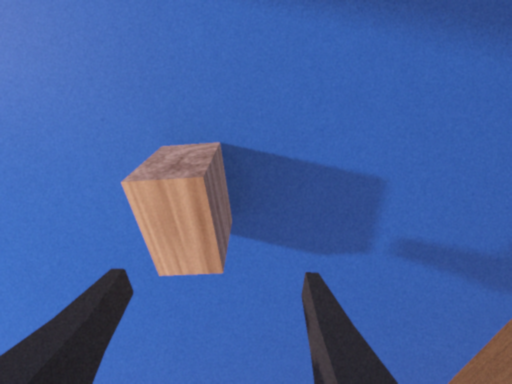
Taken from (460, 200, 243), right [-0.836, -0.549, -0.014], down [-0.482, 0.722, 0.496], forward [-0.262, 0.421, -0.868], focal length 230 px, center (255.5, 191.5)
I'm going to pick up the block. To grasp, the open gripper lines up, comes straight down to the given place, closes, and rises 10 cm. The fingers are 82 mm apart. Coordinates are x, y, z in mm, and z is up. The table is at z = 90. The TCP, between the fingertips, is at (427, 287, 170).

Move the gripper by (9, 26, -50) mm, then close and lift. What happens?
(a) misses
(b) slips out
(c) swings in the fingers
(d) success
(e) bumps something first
d
